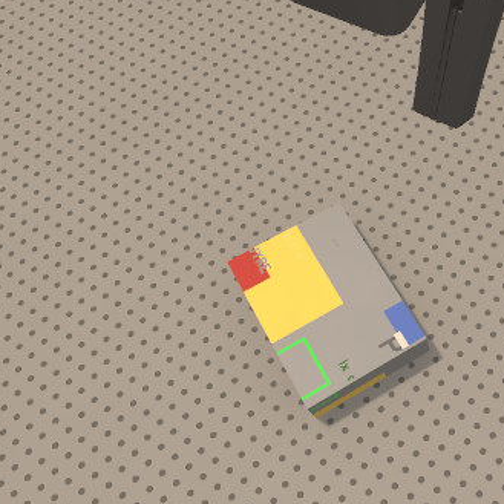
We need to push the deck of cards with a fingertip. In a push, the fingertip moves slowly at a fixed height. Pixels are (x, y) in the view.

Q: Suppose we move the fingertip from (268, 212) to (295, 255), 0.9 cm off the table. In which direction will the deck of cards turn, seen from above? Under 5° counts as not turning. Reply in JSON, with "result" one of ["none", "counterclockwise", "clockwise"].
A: {"result": "none"}
